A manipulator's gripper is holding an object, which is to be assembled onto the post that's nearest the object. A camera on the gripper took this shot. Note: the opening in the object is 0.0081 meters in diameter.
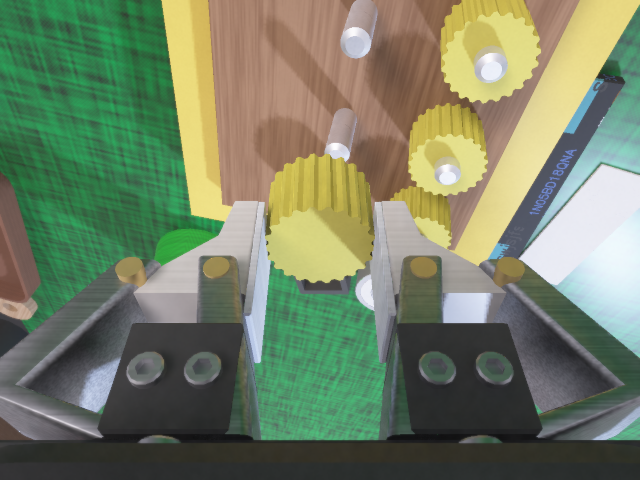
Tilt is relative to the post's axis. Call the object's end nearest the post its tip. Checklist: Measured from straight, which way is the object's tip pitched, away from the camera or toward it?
The tip is pitched 2° away from the camera.
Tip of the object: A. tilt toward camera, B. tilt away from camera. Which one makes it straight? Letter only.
A
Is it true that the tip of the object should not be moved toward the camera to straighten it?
No
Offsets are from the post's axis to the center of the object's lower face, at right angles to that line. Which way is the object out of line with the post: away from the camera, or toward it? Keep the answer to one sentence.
It is out of line toward the camera.
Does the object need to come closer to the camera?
No.
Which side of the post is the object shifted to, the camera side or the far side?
The camera side, 12 mm.
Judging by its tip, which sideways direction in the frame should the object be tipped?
Right
